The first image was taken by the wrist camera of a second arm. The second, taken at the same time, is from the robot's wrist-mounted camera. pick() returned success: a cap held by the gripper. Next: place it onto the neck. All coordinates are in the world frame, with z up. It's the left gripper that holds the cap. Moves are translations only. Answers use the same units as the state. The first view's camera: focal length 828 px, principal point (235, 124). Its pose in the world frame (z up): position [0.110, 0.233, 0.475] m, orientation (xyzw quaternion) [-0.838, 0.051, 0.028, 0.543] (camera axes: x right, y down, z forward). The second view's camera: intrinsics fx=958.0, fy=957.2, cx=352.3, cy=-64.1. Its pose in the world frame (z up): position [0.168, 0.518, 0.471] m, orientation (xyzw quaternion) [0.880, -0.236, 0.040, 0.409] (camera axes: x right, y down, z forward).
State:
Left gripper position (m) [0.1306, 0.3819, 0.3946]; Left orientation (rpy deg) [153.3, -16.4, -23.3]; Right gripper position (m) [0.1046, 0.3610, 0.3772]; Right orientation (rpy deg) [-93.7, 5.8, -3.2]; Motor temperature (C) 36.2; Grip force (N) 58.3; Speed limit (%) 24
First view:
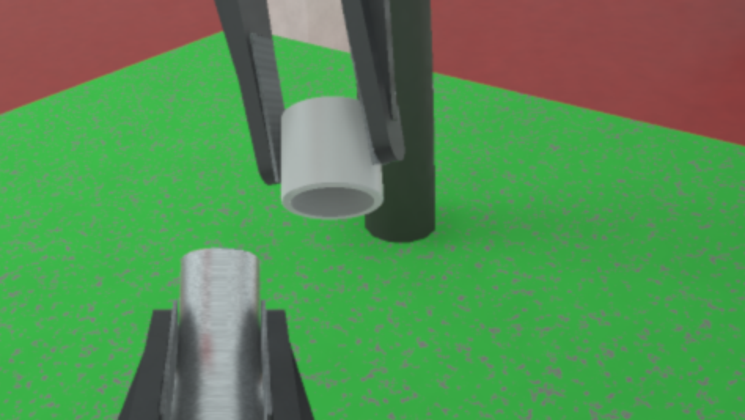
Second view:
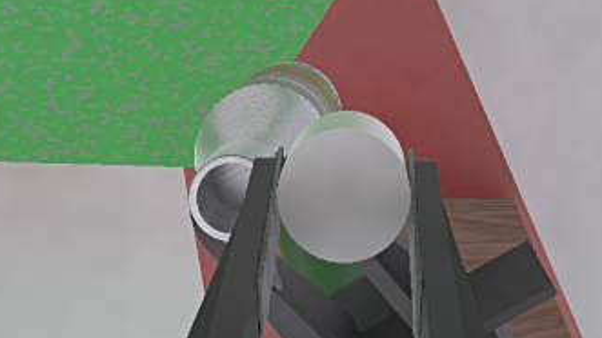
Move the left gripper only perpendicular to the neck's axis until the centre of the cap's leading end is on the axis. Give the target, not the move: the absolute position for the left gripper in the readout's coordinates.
[0.1083, 0.3856, 0.3939]
